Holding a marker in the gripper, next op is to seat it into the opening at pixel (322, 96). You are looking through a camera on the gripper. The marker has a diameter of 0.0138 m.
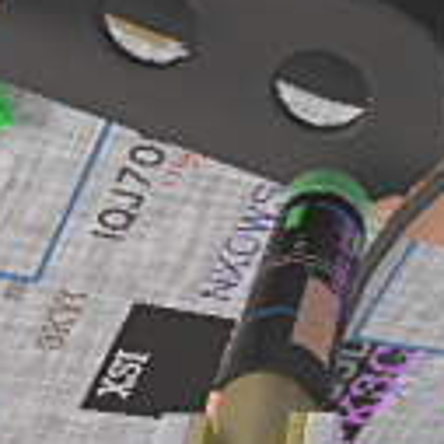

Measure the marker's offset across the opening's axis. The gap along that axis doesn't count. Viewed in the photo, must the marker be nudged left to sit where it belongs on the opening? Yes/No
Yes
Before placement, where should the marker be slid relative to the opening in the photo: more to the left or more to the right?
It should be slid more to the left.
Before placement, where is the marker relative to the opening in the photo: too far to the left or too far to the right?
It's too far to the right.
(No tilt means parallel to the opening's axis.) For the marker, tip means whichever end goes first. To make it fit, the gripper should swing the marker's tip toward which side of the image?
Left
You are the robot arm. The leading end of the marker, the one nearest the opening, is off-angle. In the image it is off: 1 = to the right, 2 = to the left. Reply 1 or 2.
1
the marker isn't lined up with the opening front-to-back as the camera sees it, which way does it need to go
forward, toward the camera
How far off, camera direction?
14.8 mm too far from the camera.
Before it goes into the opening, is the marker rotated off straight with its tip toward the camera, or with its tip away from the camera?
It's rotated with its tip away from the camera.
